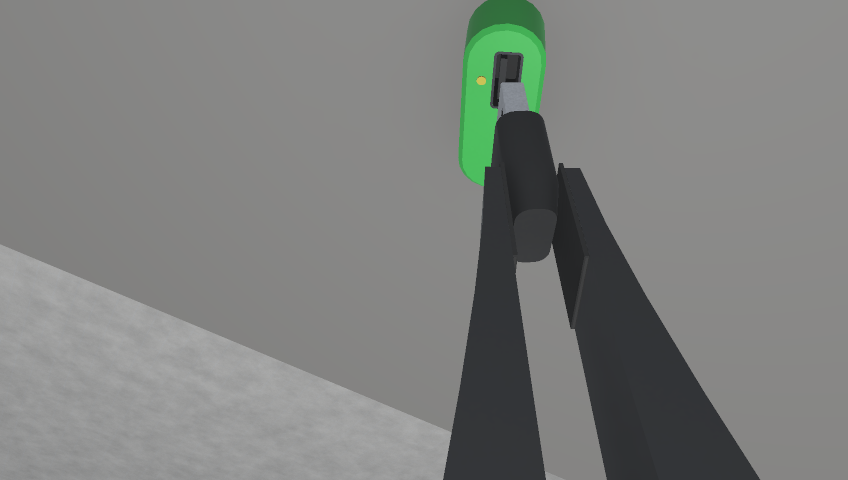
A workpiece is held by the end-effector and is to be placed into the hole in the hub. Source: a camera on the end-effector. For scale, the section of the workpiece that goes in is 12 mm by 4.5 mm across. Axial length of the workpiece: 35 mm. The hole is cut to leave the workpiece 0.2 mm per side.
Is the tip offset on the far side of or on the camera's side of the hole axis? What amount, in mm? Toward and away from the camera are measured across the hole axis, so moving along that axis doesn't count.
Far side, 0.3 mm
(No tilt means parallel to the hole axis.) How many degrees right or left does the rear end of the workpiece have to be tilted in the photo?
8° left.
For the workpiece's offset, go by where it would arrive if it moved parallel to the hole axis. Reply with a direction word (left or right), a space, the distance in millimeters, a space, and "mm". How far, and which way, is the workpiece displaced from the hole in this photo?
right 0.7 mm
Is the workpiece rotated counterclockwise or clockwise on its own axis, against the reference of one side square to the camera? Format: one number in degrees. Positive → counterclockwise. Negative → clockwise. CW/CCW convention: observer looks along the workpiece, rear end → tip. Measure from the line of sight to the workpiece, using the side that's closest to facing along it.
-14
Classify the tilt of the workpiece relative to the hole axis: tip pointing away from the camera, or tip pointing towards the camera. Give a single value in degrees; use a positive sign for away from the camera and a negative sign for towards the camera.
-5
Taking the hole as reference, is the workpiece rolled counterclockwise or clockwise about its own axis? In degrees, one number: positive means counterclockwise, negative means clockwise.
0
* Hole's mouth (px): [506, 81]
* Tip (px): [509, 106]
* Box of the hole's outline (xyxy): [492, 53, 521, 107]
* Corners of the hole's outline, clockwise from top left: [497, 53], [521, 55], [515, 107], [492, 106]
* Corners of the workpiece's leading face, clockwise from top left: [500, 81], [523, 81], [517, 129], [495, 130]
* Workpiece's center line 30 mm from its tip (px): [528, 215]
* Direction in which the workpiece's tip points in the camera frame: [-0.03, -0.75, 0.66]
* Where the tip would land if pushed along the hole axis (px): [509, 83]
